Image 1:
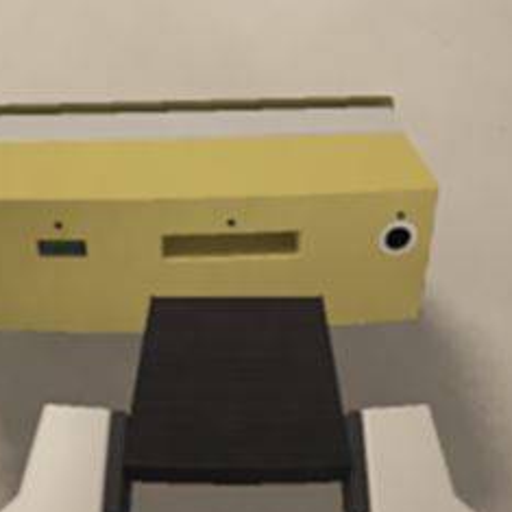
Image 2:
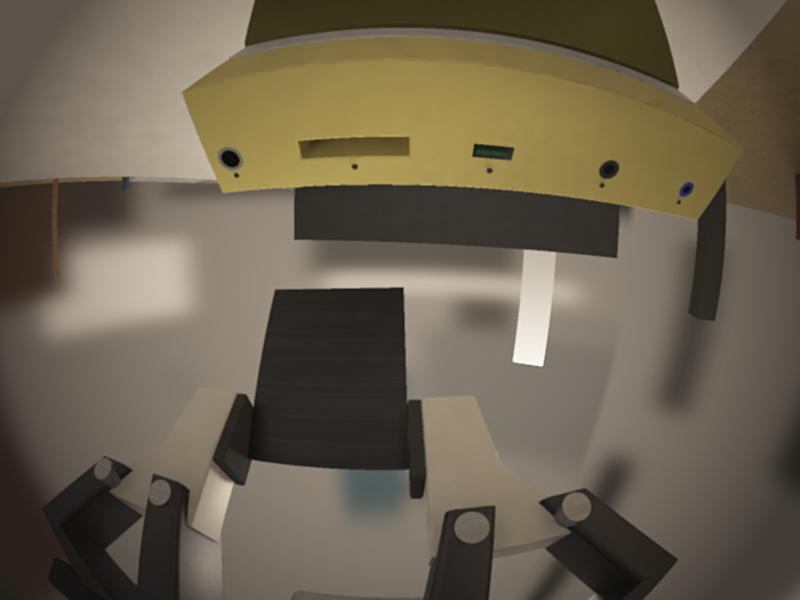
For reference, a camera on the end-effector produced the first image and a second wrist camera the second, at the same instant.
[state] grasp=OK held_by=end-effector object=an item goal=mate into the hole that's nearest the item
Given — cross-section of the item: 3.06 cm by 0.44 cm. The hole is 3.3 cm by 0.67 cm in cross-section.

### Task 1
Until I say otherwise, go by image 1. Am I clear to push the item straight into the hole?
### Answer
Not yet. Swing the item's rear end 3 degrees right, pivoting on its leading end. Move the item 13.8 mm away from the camera. Then push it straight in.
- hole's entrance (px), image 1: [231, 246]
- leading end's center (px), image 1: [236, 305]
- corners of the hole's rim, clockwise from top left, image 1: [161, 236], [300, 231], [299, 255], [163, 259]
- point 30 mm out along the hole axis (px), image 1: [237, 324]
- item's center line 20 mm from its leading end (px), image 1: [236, 382]
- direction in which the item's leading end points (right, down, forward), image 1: [0.00, -0.34, 0.94]
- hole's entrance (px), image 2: [352, 147]
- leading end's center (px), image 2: [338, 292]
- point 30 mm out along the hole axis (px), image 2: [333, 216]
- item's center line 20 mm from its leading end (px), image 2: [331, 374]
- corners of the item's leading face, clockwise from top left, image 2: [275, 288], [404, 286], [403, 297], [280, 298]
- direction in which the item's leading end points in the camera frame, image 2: [-0.02, -0.83, 0.56]
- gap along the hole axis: 41.3 mm
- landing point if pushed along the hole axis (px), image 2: [359, 184]
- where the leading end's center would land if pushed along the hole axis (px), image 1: [227, 196]
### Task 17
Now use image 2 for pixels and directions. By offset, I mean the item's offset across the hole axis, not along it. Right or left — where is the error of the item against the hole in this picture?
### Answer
Right
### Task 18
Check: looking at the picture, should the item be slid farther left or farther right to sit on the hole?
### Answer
Farther left
